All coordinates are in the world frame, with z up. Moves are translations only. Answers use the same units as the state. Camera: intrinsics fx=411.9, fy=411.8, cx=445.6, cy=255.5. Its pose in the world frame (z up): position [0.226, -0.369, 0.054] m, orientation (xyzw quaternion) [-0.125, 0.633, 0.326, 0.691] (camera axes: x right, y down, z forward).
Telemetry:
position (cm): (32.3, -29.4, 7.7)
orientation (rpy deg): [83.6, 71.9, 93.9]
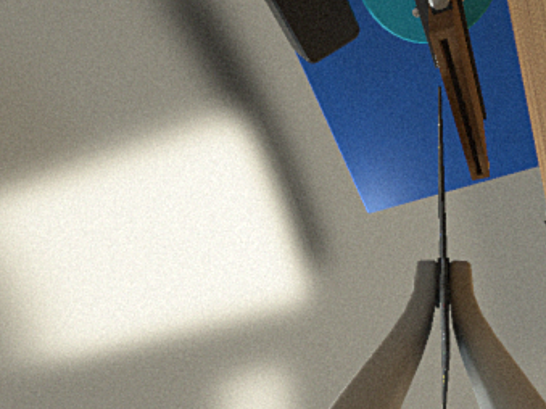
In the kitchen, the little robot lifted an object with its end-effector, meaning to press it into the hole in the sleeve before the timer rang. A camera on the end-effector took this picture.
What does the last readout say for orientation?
[83.6, 71.9, 93.9]
